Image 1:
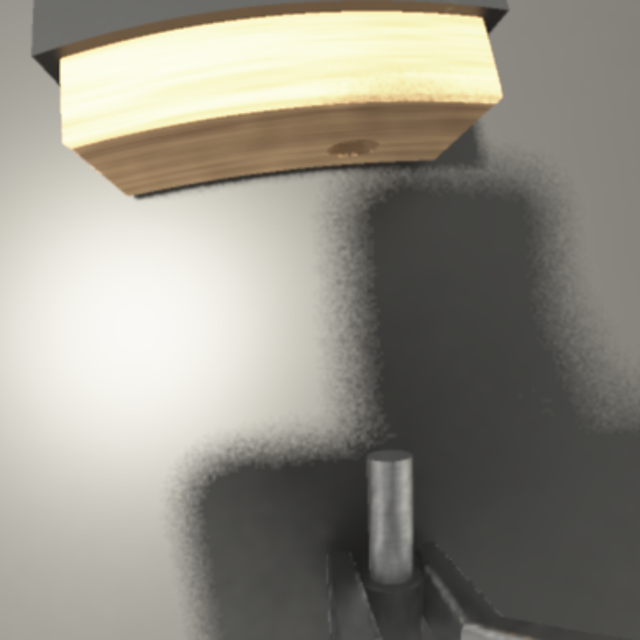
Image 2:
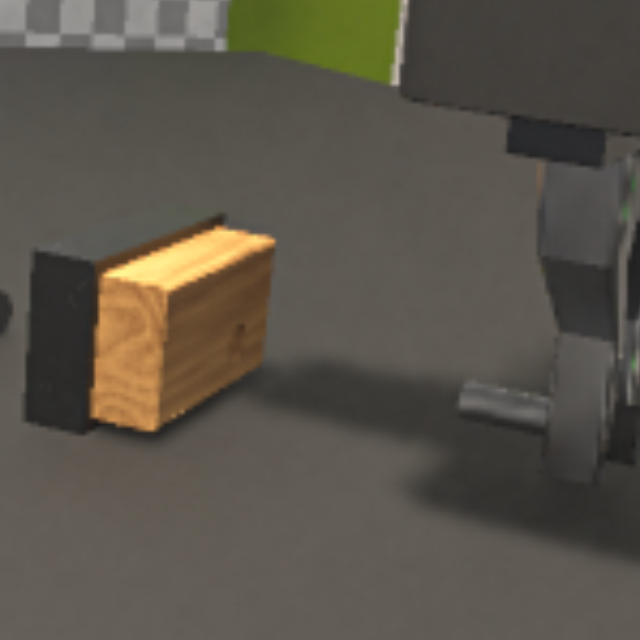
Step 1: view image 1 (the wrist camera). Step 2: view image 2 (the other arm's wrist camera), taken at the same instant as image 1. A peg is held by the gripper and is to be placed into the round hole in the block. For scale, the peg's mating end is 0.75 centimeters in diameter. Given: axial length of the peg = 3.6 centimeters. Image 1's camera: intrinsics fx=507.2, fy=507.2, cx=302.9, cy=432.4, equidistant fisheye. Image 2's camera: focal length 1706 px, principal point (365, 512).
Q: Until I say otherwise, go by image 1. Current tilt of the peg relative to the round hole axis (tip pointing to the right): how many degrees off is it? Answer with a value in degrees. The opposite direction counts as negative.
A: +4
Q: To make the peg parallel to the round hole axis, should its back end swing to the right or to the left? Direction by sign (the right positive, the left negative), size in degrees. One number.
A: +4
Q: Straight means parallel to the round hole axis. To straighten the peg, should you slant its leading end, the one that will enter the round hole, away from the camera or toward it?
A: toward
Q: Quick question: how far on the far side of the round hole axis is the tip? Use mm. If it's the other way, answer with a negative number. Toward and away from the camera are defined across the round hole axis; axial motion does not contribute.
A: +1.7
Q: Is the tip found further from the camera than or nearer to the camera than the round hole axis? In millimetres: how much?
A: 1.7 mm further
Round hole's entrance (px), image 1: (353, 148)
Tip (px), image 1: (389, 455)
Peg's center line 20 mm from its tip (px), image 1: (391, 567)
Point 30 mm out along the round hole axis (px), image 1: (379, 340)
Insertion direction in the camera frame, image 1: [-0.13, -0.97, -0.22]
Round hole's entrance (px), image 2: (237, 342)
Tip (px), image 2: (464, 399)
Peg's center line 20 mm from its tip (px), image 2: (562, 420)
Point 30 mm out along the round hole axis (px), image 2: (376, 372)
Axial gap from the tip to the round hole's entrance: 48.5 mm
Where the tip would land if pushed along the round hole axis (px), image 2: (236, 350)
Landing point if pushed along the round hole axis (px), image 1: (351, 152)
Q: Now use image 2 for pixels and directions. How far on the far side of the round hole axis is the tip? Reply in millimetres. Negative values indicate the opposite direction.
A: +0.5
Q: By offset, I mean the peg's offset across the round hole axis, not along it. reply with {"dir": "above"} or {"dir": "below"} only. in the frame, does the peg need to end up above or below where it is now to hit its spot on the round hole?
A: {"dir": "above"}
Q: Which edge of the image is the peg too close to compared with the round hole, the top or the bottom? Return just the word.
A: bottom
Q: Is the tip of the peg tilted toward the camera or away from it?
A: away
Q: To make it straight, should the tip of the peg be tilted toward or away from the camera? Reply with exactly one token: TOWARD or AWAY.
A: TOWARD
